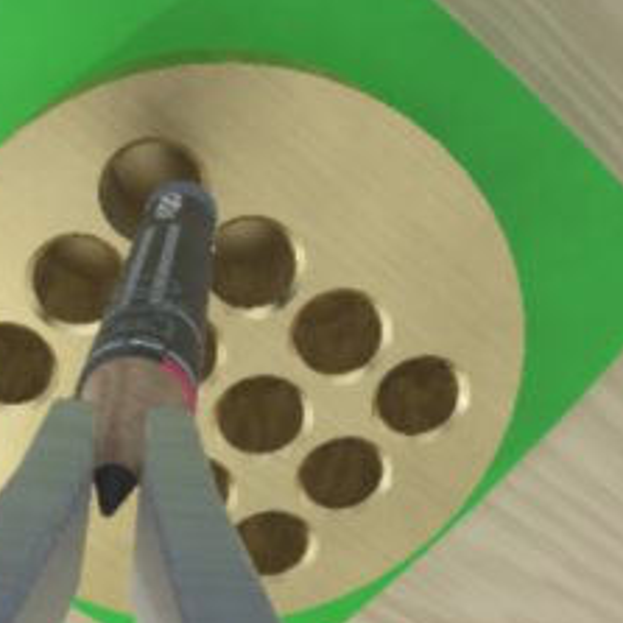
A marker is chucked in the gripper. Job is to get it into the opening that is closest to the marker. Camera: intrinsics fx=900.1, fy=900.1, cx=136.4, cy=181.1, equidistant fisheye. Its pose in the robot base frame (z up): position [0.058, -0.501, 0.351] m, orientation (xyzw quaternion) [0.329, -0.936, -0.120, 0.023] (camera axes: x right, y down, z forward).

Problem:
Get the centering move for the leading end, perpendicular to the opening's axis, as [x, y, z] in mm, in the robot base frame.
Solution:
[9.2, -0.1, 0.0]

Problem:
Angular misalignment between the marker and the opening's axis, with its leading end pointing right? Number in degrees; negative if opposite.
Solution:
5

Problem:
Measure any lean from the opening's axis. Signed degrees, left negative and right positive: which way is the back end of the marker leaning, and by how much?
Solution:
-5°

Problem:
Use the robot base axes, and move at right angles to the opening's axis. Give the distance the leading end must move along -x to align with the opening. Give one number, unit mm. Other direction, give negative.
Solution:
-9.2

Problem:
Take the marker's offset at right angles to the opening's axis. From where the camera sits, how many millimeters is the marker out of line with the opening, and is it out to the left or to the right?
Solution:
7.1 mm, to the right

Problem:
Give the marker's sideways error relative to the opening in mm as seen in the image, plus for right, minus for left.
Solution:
+7.1 mm

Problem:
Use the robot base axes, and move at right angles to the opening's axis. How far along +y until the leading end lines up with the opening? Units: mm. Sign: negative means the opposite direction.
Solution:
-0.1

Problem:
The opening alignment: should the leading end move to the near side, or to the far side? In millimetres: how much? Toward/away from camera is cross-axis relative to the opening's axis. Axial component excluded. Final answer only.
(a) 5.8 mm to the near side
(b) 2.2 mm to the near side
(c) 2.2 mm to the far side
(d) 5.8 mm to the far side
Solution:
a

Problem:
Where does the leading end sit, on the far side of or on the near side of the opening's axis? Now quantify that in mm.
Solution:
Far side, 5.8 mm

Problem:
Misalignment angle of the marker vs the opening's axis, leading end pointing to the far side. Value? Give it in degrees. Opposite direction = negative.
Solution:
0

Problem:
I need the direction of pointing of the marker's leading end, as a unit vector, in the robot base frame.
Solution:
[-0.06, -0.05, -1.00]

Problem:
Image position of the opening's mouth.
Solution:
(154, 192)

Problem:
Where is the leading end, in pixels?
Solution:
(181, 215)

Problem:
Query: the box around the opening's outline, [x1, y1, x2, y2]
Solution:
[105, 144, 203, 239]

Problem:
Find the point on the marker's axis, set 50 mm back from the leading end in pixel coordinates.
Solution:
(164, 284)

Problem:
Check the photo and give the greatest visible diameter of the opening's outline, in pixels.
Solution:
98 px

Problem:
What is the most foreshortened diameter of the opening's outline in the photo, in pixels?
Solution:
94 px

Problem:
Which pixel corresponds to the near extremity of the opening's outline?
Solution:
(154, 144)

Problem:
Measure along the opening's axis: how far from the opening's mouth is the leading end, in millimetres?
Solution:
Unclear when looking along the axis: about 0 to 22 mm. A look from the side would help.

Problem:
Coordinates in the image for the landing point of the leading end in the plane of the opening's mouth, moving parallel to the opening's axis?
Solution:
(181, 214)
